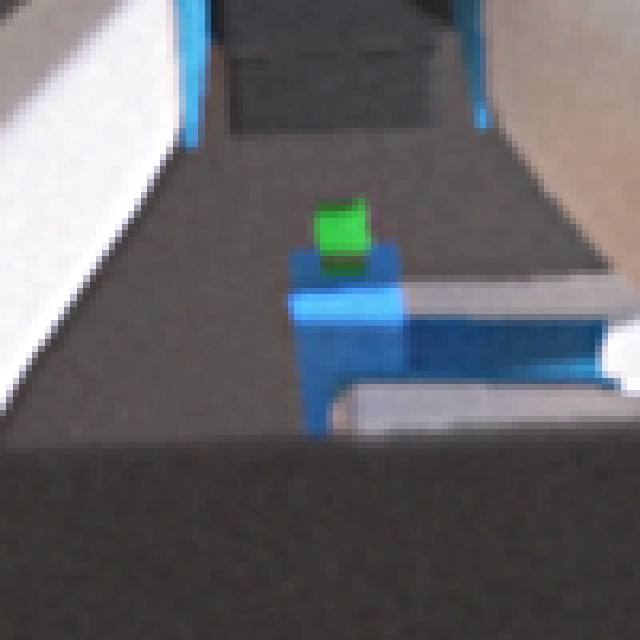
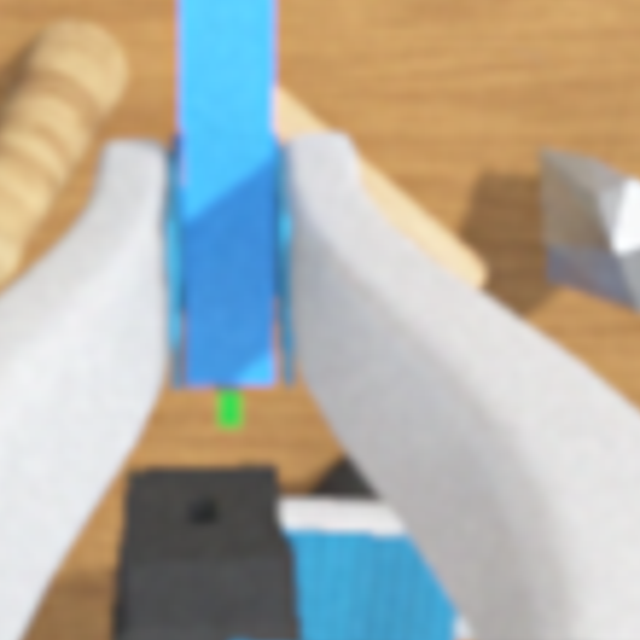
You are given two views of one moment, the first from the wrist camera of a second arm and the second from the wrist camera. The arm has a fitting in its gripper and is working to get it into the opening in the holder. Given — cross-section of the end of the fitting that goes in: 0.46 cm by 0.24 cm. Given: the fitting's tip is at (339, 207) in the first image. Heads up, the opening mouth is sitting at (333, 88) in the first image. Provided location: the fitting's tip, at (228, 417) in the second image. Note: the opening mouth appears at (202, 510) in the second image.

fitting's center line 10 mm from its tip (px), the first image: (348, 296)
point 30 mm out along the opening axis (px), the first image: (345, 352)
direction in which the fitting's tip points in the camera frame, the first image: [-0.08, -0.93, -0.36]
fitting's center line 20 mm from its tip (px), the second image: (227, 243)
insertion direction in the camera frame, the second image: [0.04, 0.93, 0.37]
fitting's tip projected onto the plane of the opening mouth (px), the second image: (232, 510)
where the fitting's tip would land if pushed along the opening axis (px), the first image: (334, 104)

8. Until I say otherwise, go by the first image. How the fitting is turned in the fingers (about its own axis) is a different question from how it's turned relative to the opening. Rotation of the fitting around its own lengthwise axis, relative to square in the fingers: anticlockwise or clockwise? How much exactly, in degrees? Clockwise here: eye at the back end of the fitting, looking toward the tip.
Unclear from this view: probably between 4 deg clockwise and 28 deg anticlockwise. A closer look or another angle would help.

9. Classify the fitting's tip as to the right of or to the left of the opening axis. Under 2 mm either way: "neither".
neither

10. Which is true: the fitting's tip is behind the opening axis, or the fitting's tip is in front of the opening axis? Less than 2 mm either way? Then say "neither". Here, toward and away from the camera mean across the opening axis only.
in front

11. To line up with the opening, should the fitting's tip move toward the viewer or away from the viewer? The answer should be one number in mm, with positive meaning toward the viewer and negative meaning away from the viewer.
-3.2

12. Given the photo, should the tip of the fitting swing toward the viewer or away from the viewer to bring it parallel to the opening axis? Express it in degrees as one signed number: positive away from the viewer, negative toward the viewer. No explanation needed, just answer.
-1

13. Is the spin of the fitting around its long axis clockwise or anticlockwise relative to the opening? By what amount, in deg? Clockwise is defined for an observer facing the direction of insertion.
Hard to tell from this view: somewhere between 16 deg clockwise and 15 deg anticlockwise. A closer look or another angle would help.

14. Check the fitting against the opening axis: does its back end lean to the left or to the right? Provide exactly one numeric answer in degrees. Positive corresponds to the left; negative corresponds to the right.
-2
